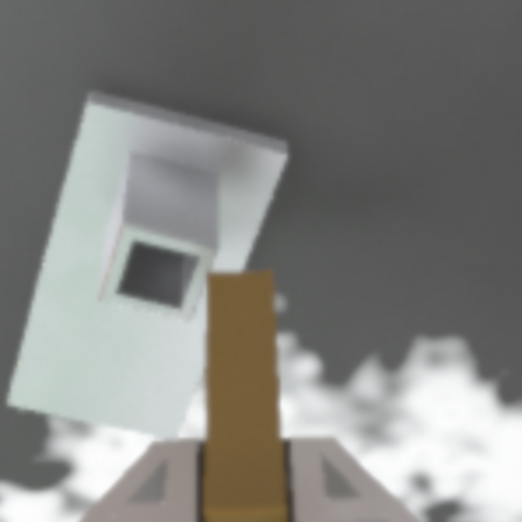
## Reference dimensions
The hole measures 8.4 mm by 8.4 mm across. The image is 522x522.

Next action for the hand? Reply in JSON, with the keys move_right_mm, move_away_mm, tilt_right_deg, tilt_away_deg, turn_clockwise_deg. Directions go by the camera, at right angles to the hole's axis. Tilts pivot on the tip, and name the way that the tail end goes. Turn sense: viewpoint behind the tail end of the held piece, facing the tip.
{"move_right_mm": -10.2, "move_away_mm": -2.7, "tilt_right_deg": 0, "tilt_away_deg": 0, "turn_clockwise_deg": 19}
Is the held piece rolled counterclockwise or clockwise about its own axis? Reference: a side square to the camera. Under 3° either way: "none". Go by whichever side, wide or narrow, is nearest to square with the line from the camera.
none
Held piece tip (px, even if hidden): [240, 295]
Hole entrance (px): [157, 275]
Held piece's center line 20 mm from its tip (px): [242, 402]
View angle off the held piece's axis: 36°
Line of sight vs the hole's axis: 35°
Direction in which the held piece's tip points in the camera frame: [-0.02, -0.70, 0.71]
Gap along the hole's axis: 0 mm
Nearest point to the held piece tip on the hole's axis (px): [157, 276]
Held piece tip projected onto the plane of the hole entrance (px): [240, 295]
